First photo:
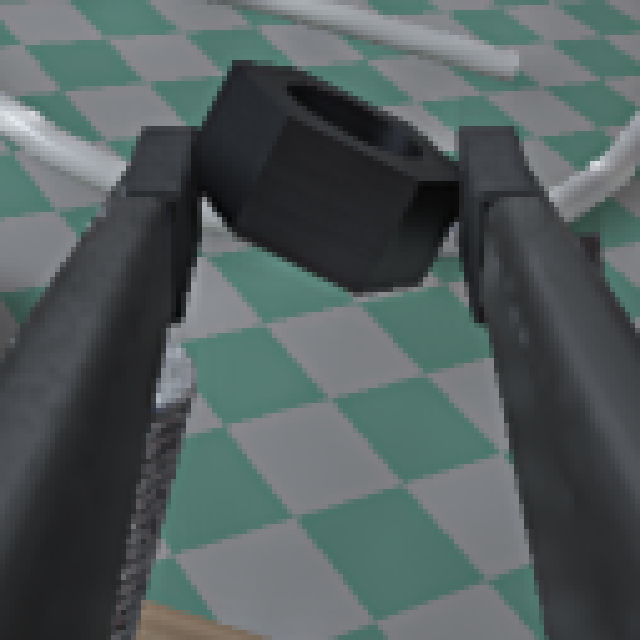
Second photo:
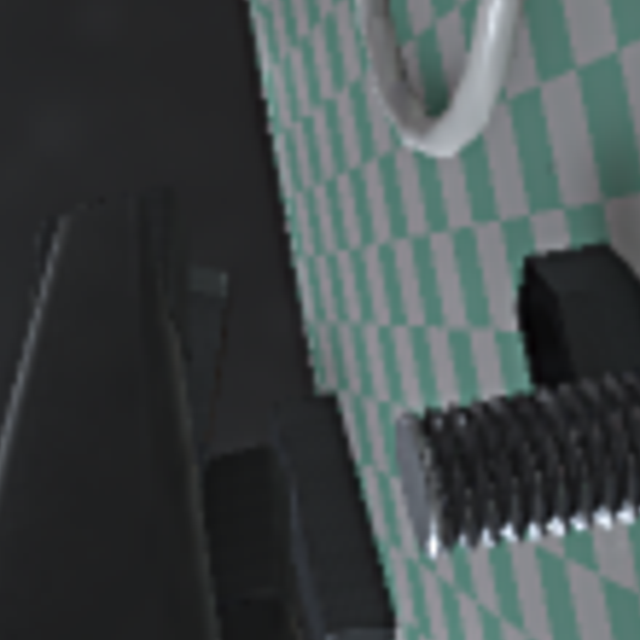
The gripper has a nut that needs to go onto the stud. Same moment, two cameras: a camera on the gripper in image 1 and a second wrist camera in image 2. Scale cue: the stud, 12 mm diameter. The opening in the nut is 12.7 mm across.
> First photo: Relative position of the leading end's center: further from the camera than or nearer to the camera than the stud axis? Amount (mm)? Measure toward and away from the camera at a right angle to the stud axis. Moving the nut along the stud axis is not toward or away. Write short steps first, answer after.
The first photo: leading end at [299, 229], stud at [131, 364]
The second photo: leading end at [208, 405], stud at [412, 485]
Let g be the gap along the axis, d the offset away from the first photo's camera, and s the offset to the right in the first photo
s ≈ 10.9 mm
In the first photo it looks 13.0 mm out along the axis: 0.8 g + 0.6 d - 0.03 s = 13.0
In the second photo it looks -8.5 mm across the axis (down is positive): -0.72 d - 0.7 s = -8.5
Solving: g = 15.8 mm, d = 1.2 mm
Answer: further, 1.2 mm
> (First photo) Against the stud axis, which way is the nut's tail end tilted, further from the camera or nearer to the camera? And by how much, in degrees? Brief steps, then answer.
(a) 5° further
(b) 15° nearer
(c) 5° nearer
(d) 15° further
If it were straight, the nut would be seen about 59° from end-on
It's seen about 74° from end-on
Its tail end leans 74 - 59 = 15° further from the camera, so its leading end points nearer to the camera
Answer: d
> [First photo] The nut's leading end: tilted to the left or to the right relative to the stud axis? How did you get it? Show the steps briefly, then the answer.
Leading end at [299, 229]
10 mm back along its center line: [354, 122]
If it were straight, that would be at [326, 123]
The difference has a component of 27.7 px to the right
At about 12.39 px/mm, that's 27.7 / 12.39 = 2.2 mm
Its tail end leans asin(2.2 / 10) = 13° that way, so its leading end points to the left
Answer: left
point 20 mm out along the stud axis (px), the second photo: [168, 529]
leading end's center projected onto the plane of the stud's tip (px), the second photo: [406, 371]
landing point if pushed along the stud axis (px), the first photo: [258, 385]
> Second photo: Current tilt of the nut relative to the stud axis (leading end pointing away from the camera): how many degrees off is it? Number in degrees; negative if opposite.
-1
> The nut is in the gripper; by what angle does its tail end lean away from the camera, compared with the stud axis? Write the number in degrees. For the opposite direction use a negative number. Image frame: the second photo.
1
